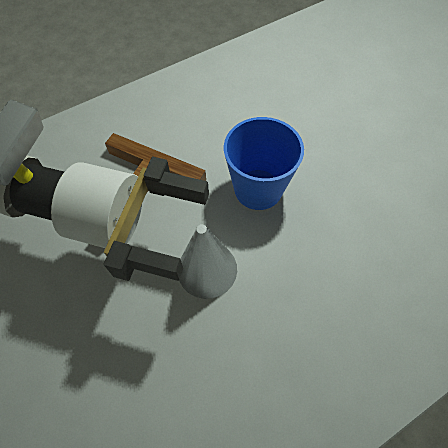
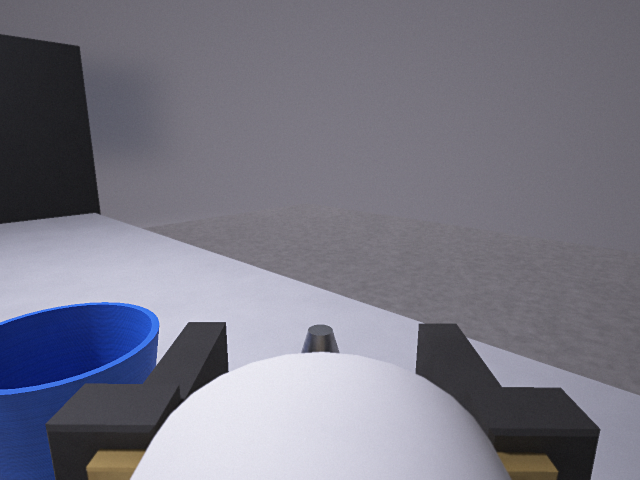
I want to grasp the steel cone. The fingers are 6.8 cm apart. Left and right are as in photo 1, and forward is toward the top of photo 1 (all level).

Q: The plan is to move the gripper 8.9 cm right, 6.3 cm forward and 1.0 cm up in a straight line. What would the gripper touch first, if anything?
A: The steel cone
